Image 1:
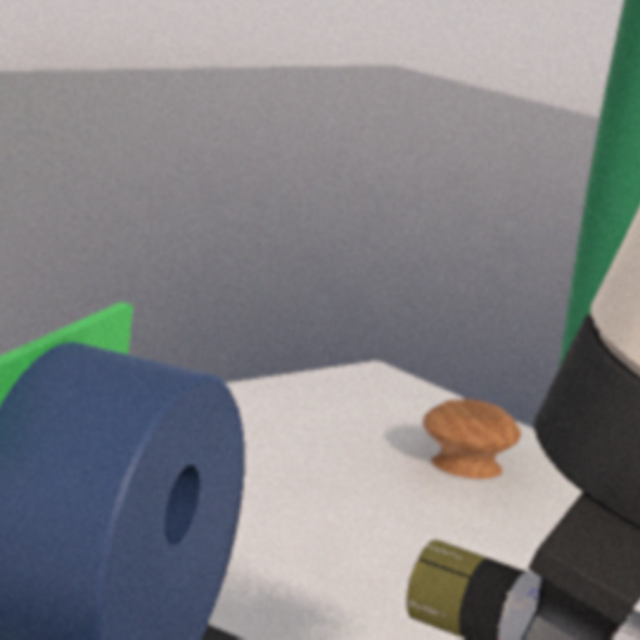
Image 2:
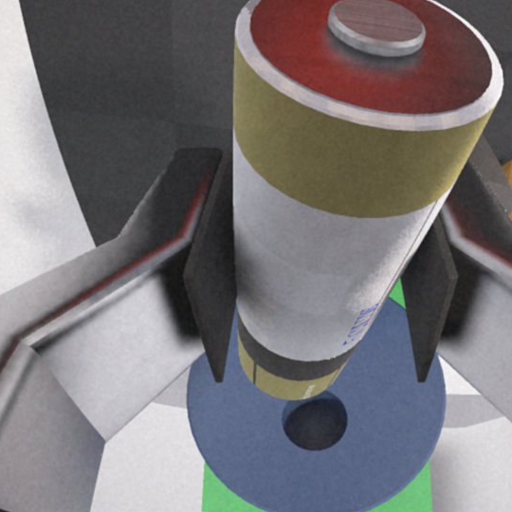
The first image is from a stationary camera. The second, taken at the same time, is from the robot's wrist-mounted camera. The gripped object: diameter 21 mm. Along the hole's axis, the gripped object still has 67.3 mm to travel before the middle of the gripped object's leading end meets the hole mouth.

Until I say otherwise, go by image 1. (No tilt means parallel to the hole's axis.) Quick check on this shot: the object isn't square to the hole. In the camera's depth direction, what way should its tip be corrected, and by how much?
Toward the camera, 6.9°
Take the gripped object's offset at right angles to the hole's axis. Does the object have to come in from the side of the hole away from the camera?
Yes
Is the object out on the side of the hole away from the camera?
Yes
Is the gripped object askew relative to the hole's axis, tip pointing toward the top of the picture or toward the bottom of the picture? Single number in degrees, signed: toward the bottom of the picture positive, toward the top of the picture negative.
-4.4
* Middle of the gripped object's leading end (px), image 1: (424, 578)
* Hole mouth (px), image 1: (182, 504)
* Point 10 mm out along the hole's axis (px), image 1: (216, 514)
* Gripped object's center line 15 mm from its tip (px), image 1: (477, 598)
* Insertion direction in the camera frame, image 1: [-0.90, -0.15, 0.41]
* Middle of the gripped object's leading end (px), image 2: (291, 349)
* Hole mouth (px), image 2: (314, 419)
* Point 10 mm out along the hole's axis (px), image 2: (314, 414)
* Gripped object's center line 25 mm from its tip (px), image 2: (305, 297)
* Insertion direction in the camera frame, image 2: [0.00, 0.62, 0.79]
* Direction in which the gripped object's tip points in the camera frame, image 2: [-0.14, 0.63, 0.77]
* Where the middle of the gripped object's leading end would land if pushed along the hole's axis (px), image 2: (303, 409)
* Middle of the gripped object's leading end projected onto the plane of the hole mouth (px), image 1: (187, 512)
